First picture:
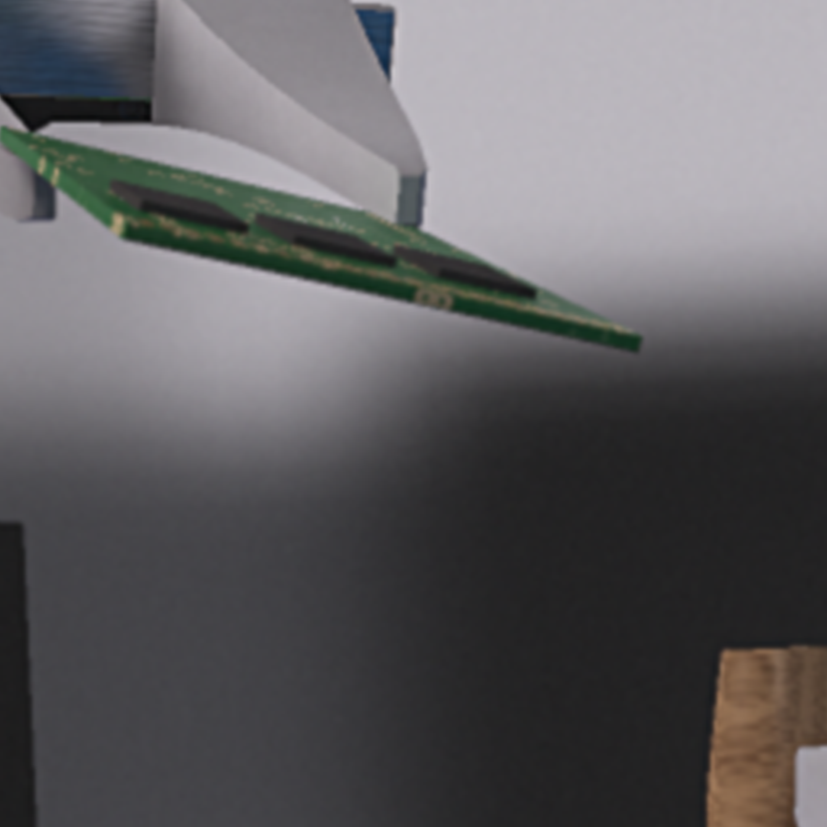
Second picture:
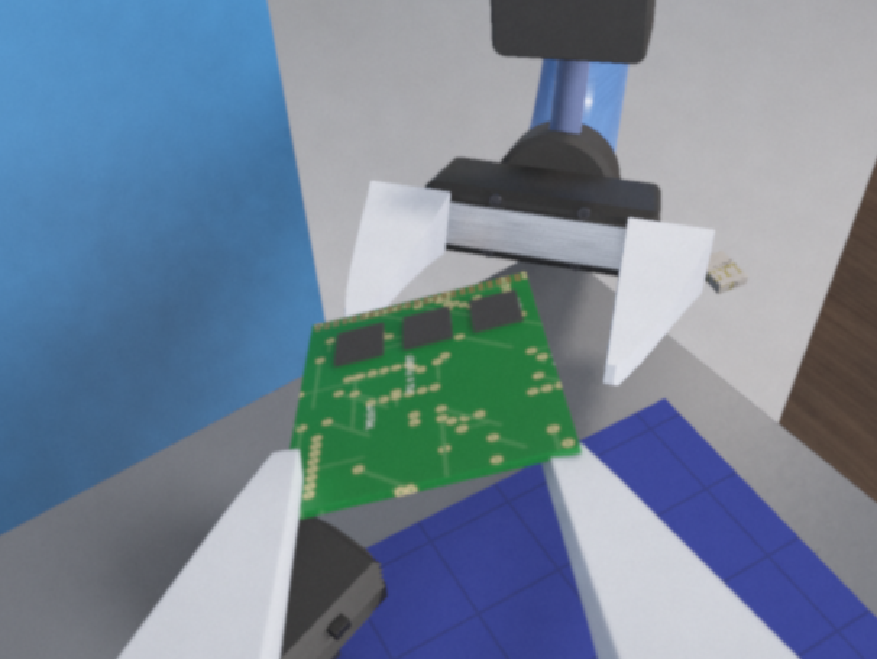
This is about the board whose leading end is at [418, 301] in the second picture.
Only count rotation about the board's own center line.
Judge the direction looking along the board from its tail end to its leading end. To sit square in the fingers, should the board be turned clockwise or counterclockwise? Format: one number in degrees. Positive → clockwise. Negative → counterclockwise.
+11.2
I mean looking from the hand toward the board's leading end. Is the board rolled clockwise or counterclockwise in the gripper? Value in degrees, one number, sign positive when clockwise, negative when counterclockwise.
-11.2
